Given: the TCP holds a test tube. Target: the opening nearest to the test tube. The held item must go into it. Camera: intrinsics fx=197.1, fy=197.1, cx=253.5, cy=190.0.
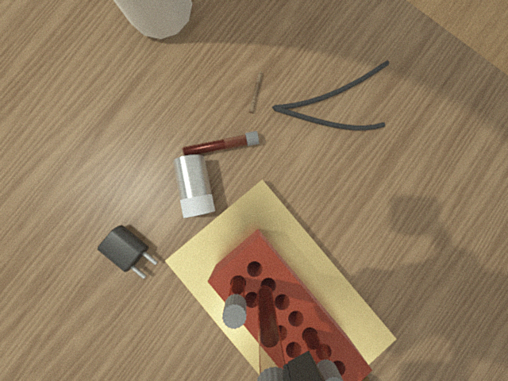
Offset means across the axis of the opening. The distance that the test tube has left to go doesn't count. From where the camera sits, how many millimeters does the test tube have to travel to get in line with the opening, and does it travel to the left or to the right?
4 mm, to the right

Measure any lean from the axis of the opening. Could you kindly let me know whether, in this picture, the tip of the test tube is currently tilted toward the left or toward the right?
The tip is tilted toward the right.

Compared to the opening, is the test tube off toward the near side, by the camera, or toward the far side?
Toward the near side, 2 mm.

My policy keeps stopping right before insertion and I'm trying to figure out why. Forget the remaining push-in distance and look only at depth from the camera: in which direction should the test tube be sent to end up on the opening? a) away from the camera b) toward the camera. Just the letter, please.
a

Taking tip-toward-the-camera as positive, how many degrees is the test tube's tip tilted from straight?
2 degrees

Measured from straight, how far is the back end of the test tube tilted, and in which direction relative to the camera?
2°, away from the camera
